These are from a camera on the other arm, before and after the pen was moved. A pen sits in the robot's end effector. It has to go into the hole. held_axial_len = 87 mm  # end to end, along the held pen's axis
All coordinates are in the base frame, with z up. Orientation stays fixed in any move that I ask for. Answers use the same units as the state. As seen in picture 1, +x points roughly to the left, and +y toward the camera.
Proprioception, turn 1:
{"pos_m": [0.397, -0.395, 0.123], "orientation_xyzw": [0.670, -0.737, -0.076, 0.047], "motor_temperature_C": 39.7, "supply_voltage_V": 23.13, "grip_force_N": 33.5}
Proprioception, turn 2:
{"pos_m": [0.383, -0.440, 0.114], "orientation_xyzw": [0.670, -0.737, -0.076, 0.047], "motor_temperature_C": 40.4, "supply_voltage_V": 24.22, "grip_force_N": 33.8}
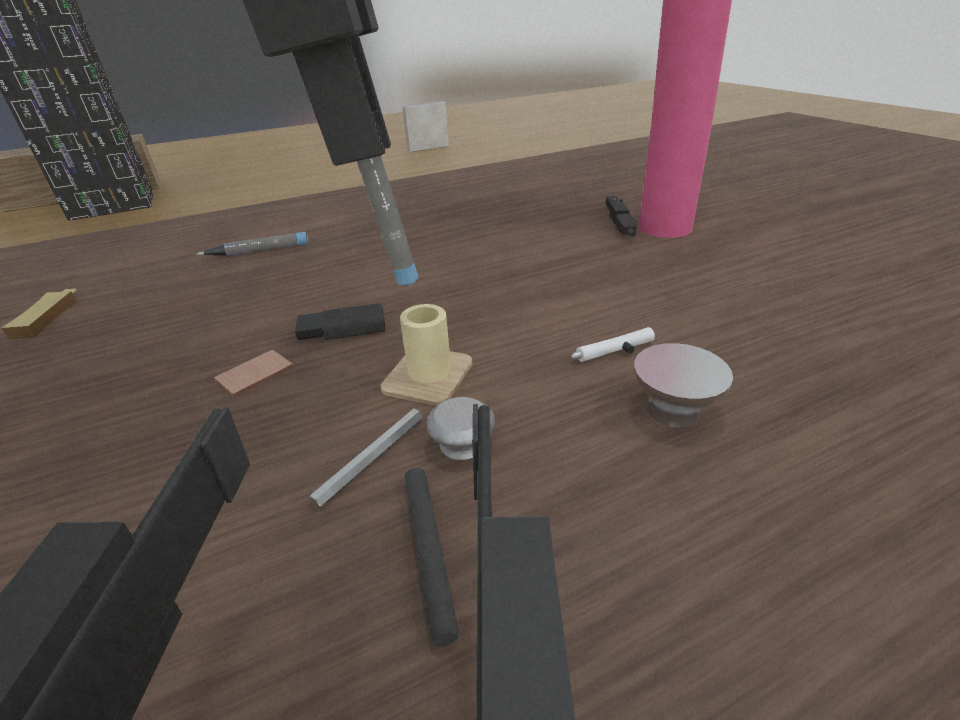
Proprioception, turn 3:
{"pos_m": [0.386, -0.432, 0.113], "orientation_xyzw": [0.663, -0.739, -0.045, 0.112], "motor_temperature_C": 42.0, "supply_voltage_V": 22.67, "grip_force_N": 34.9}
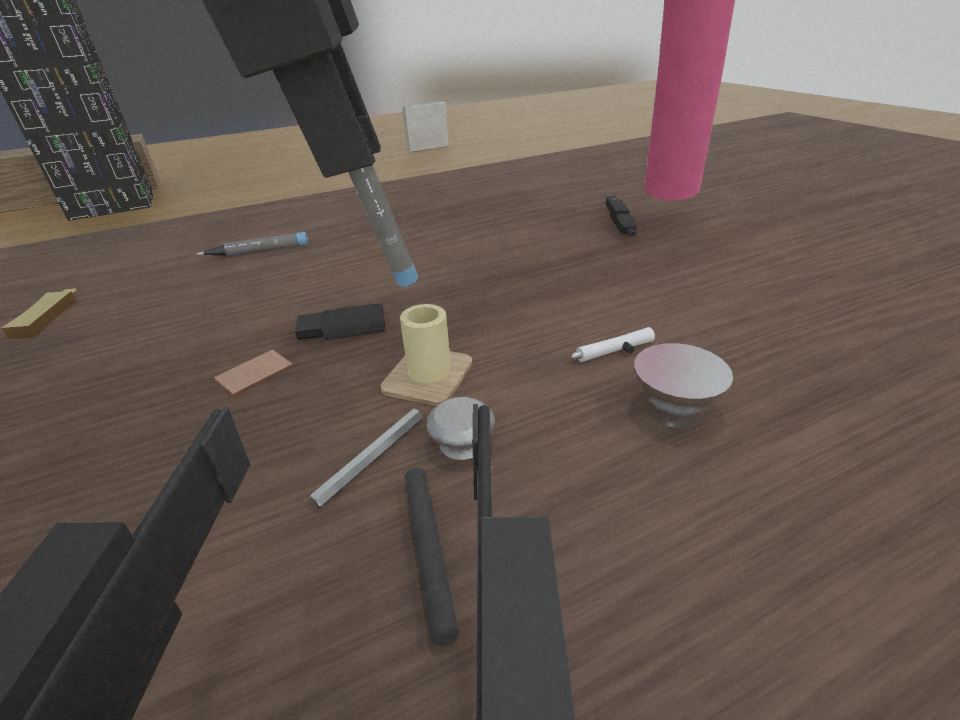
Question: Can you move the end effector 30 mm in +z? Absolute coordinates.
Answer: [0.386, -0.432, 0.143]
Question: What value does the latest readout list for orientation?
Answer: [0.663, -0.739, -0.045, 0.112]
